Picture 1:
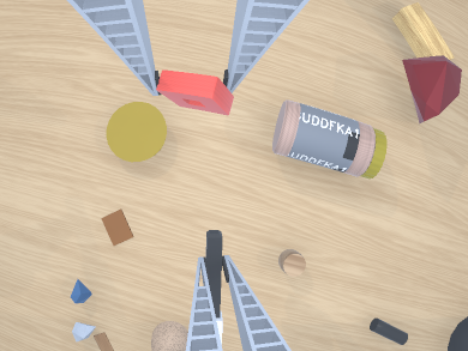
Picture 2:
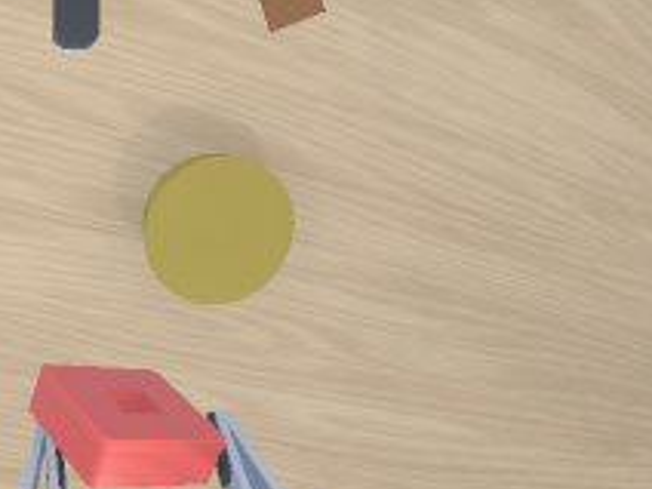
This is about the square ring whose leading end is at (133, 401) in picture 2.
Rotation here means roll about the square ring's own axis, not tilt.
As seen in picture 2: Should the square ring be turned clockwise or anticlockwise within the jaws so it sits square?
Clockwise

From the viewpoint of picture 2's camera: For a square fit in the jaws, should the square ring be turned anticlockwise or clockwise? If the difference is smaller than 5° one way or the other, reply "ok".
Clockwise
